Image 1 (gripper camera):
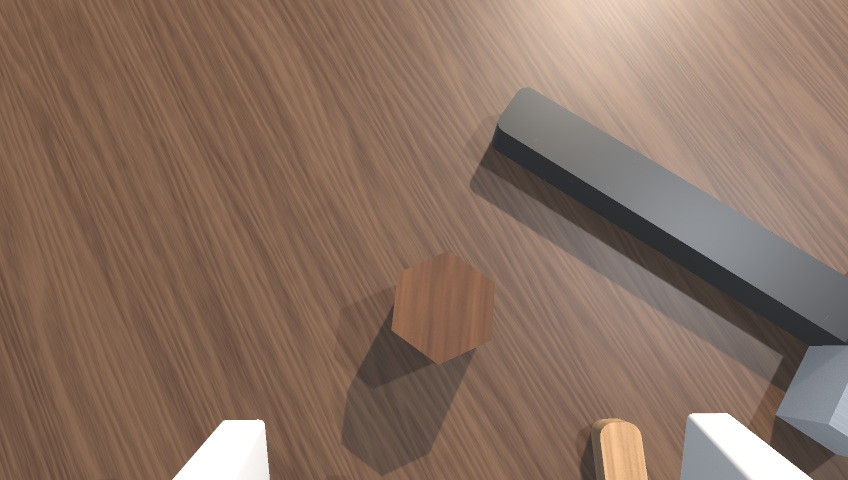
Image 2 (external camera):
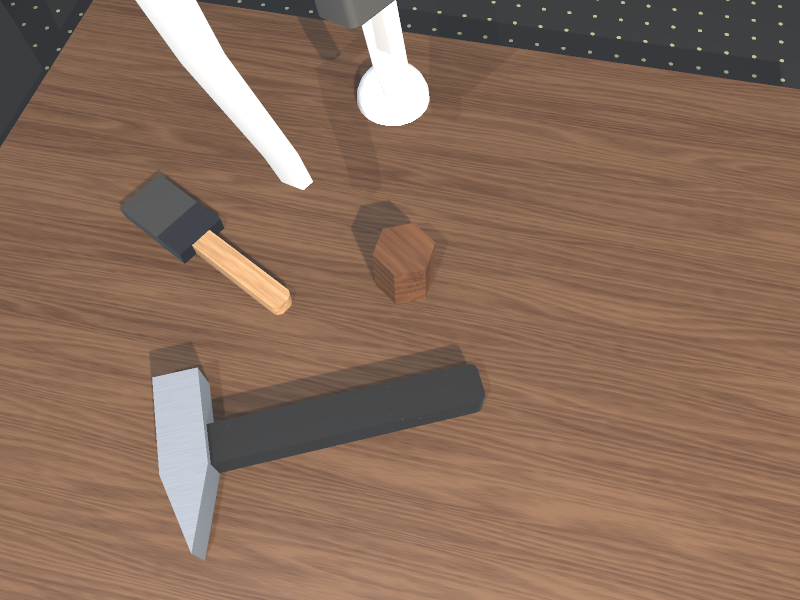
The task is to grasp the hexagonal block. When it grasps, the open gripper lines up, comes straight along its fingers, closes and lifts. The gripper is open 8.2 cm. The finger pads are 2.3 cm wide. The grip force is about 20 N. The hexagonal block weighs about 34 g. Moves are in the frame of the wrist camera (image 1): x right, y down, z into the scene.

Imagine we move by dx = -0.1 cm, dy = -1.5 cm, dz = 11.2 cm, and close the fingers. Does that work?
Yes.

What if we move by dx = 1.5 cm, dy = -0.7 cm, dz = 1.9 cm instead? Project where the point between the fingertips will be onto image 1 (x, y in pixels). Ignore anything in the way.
(530, 399)

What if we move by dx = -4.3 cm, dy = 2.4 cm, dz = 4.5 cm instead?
(310, 478)

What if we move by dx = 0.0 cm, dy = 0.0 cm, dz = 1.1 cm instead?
(470, 445)

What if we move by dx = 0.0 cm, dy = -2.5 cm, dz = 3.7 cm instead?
(461, 314)

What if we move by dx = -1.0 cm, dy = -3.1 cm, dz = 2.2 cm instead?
(424, 298)

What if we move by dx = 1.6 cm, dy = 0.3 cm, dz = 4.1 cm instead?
(514, 410)
